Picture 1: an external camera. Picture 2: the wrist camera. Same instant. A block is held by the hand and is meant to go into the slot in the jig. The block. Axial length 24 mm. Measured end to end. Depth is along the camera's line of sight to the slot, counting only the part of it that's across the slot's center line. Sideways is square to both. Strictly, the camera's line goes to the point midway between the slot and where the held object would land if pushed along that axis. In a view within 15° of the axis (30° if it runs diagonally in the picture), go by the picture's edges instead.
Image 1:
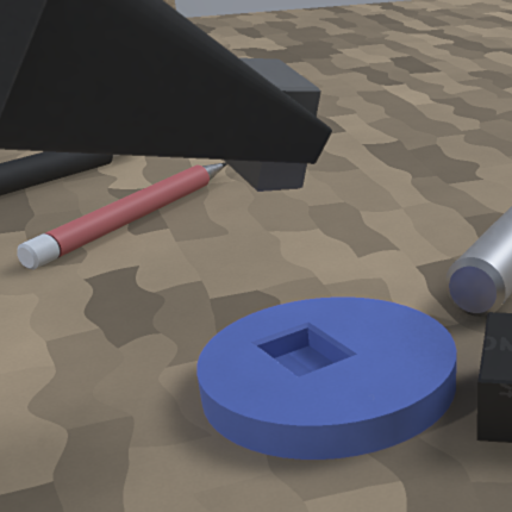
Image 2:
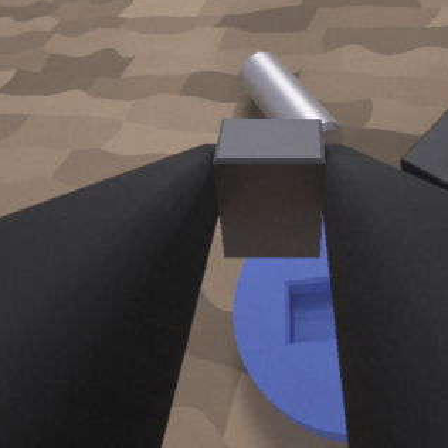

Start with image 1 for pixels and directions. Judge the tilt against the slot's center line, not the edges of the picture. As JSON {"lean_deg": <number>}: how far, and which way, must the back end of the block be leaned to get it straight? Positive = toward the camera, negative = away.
{"lean_deg": -7}
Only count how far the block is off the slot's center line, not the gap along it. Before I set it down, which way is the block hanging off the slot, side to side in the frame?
Left
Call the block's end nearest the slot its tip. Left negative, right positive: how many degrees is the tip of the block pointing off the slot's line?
-14°
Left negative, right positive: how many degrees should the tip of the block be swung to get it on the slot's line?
14°
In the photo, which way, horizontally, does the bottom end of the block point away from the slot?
Left
